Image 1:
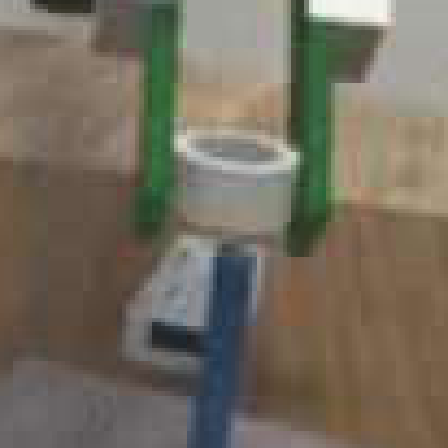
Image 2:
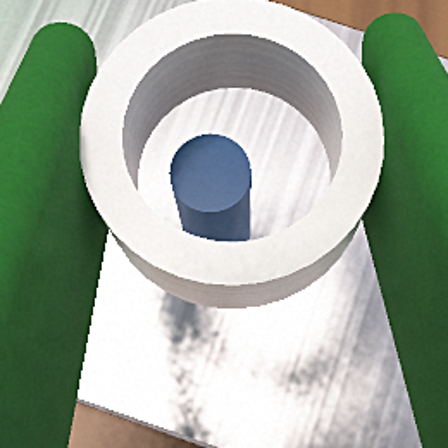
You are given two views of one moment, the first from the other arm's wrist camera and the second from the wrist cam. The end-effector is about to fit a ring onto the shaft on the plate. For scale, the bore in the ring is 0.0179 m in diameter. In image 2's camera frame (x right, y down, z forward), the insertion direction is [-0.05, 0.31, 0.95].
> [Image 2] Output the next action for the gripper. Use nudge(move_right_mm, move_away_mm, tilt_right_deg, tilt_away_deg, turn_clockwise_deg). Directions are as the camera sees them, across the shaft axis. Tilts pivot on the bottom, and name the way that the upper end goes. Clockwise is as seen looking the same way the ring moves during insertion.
nudge(-2.3, 3.2, 0, 0, 0)
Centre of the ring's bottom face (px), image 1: (227, 209)
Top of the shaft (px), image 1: (235, 256)
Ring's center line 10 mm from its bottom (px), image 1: (234, 161)
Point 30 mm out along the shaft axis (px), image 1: (256, 110)
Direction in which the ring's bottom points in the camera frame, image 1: [-0.07, 0.86, 0.51]
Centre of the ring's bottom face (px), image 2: (234, 177)
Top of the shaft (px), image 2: (210, 172)
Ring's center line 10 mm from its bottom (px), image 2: (233, 143)
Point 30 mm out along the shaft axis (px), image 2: (196, 52)
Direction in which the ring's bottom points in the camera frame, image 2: [-0.05, 0.30, 0.95]
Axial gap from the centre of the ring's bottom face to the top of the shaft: 8.5 mm
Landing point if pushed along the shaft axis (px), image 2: (235, 201)
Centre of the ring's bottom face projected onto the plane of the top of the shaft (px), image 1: (222, 249)
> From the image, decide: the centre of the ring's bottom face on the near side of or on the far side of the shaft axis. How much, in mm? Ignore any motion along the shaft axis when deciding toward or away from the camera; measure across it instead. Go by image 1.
Far side, 2.8 mm
